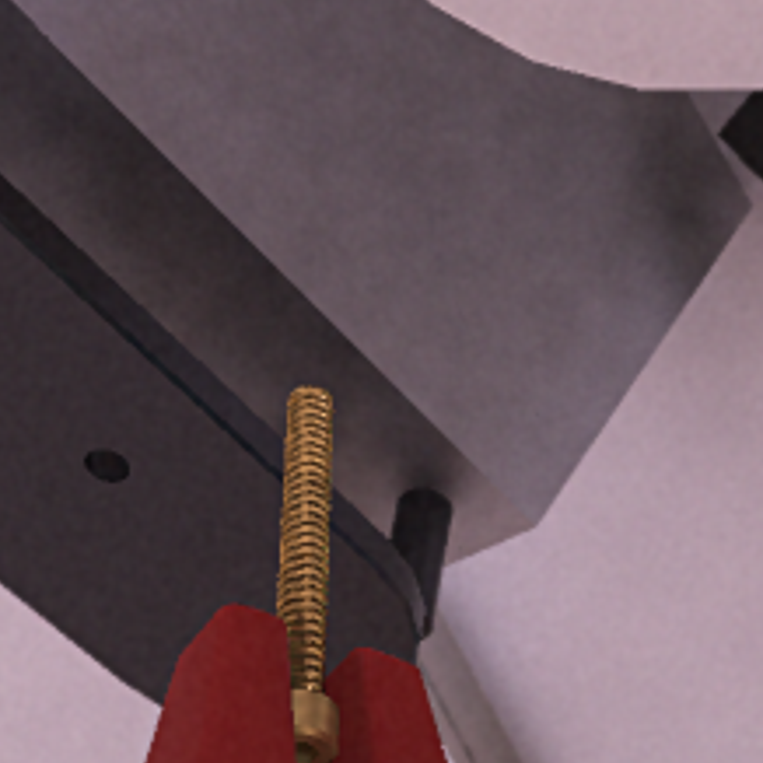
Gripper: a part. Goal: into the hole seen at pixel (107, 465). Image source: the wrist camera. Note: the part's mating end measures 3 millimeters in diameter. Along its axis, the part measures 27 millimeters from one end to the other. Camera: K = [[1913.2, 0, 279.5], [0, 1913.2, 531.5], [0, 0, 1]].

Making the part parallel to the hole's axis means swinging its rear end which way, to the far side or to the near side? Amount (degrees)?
1° to the near side

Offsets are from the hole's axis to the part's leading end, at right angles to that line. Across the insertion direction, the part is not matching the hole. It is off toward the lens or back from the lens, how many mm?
Toward the lens, 23.1 mm.

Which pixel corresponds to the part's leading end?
[310, 400]

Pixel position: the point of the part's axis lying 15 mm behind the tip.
[303, 585]

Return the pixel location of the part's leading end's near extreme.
[316, 384]

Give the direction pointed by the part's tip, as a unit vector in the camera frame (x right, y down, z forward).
[0.04, -0.77, 0.63]

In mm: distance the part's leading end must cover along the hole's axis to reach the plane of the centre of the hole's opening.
10.4 mm

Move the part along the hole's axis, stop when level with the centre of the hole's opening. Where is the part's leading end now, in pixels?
[337, 296]

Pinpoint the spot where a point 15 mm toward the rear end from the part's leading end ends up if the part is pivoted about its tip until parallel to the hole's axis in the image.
[266, 573]
